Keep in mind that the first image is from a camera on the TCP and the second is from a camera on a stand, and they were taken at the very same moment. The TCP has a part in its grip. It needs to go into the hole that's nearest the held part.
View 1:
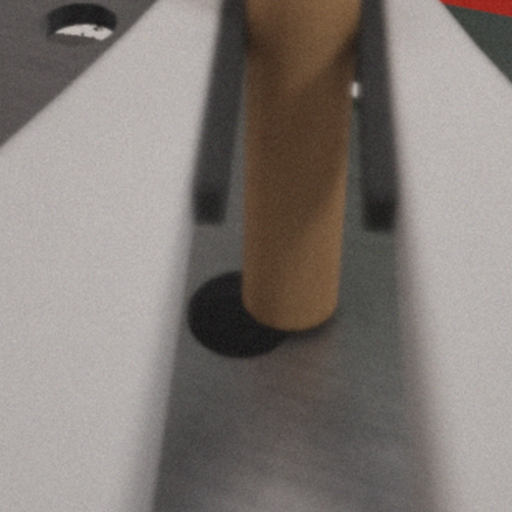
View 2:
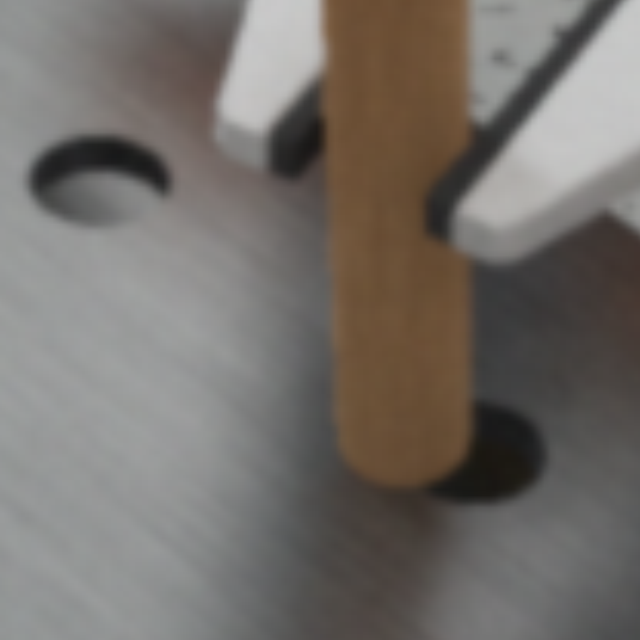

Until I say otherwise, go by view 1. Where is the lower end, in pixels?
(289, 295)
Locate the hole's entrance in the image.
(241, 312)
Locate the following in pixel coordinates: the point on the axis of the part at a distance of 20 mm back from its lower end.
(296, 138)
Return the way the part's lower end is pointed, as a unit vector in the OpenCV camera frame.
[-0.03, 0.89, 0.46]
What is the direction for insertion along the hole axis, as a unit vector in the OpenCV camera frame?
[-0.02, 0.82, 0.58]
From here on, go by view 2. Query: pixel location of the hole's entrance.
(471, 451)
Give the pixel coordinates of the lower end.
(403, 435)
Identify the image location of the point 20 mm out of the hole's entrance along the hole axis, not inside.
(489, 257)
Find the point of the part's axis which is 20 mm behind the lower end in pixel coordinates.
(400, 260)
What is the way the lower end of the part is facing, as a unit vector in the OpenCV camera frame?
[-0.04, 0.63, 0.78]
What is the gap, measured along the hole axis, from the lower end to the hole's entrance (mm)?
1
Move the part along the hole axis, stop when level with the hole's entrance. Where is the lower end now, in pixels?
(402, 442)
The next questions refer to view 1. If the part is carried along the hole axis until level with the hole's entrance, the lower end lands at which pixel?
(289, 300)
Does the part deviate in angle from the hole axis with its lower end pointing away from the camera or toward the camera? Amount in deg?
8° toward
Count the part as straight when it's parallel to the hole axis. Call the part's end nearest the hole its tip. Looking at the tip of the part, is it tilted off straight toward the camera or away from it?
Toward
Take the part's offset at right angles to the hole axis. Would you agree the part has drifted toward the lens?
No
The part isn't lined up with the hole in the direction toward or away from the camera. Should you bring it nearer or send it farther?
Nearer
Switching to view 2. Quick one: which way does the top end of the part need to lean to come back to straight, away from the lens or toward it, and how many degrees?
Away from the lens, 7°
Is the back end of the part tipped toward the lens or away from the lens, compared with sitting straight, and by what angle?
Toward the lens, 7°
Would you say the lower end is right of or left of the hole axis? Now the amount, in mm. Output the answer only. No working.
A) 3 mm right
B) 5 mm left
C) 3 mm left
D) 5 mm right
B
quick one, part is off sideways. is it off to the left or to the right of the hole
to the left
